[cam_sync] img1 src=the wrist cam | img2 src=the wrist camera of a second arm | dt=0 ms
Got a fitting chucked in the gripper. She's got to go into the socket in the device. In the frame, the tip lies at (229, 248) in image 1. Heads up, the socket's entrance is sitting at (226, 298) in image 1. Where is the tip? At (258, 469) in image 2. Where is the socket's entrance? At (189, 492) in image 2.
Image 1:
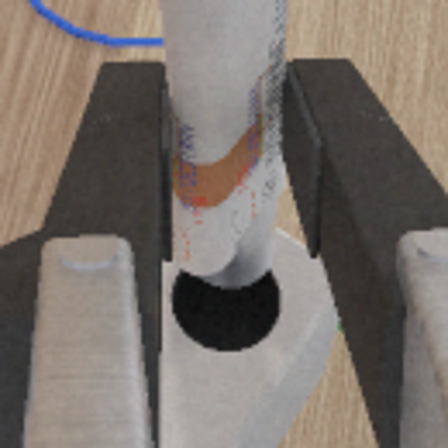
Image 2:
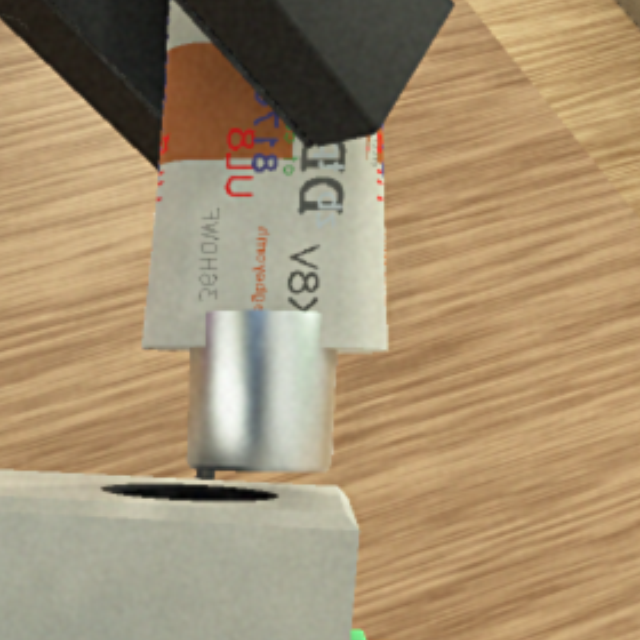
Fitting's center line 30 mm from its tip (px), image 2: (271, 138)
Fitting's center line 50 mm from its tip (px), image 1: (229, 42)
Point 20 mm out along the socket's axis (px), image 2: (200, 270)
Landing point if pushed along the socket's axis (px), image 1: (229, 255)
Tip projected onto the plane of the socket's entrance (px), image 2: (256, 491)
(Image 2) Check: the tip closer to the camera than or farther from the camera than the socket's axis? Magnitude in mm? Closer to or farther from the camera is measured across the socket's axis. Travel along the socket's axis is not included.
Farther, 3.4 mm
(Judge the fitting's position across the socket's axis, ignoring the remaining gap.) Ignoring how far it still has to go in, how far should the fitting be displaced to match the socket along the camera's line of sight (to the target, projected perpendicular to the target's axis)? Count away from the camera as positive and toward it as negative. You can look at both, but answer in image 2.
-3.4 mm
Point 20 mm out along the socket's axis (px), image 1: (232, 232)
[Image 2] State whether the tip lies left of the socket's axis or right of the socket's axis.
Right
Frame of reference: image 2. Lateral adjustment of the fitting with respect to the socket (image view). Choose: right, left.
Left
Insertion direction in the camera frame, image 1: [-0.03, 0.67, 0.74]
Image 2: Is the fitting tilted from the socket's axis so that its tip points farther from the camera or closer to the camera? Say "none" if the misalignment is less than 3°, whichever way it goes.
none
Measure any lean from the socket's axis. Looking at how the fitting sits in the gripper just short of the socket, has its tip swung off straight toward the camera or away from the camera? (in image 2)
Its tip has swung 2° toward the camera.
